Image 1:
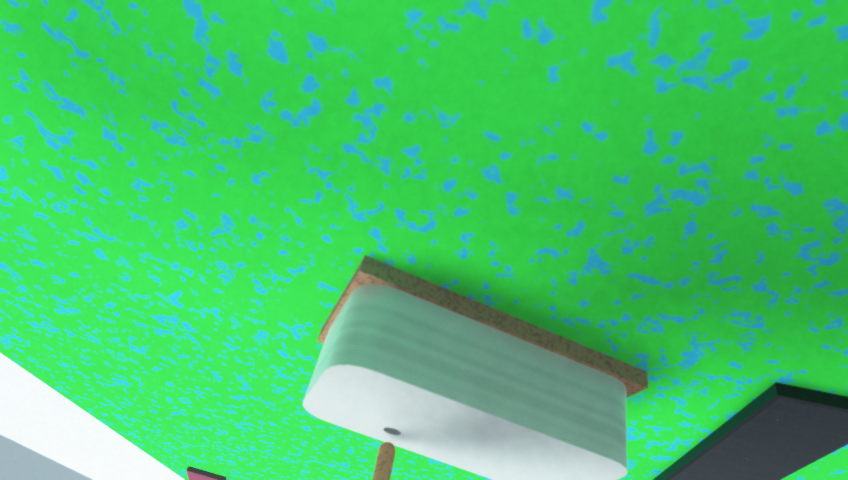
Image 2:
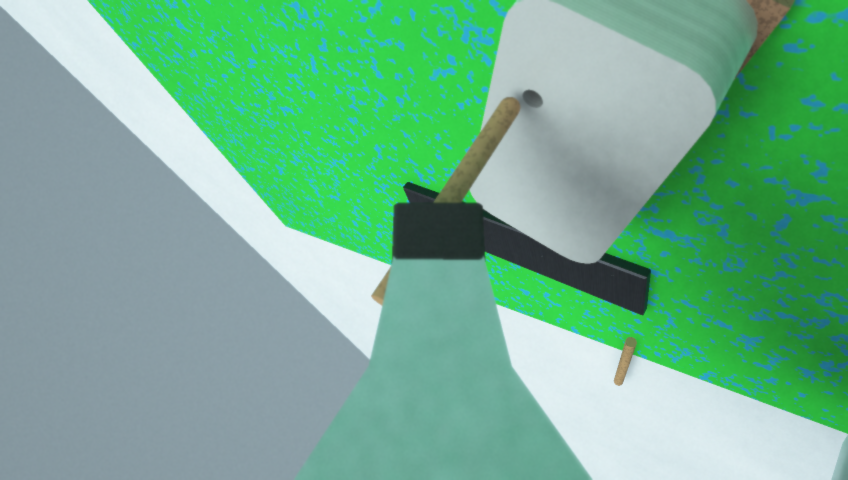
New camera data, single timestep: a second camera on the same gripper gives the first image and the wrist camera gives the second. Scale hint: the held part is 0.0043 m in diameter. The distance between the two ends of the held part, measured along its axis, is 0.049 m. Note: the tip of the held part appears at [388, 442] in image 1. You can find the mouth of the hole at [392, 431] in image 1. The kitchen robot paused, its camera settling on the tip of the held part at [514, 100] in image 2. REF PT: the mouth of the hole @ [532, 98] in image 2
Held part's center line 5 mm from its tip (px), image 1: [384, 462]
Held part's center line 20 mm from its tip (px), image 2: [465, 175]
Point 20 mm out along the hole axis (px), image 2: [480, 169]
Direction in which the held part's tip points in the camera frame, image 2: [0.51, -0.78, 0.36]
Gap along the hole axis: 1.9 mm
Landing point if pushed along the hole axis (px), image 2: [519, 94]
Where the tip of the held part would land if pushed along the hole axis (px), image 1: [390, 435]
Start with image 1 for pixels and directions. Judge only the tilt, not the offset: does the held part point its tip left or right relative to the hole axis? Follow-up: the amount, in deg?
2.3° left
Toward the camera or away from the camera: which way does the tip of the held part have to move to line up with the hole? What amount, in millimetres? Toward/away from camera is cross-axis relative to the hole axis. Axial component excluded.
3.0 mm toward
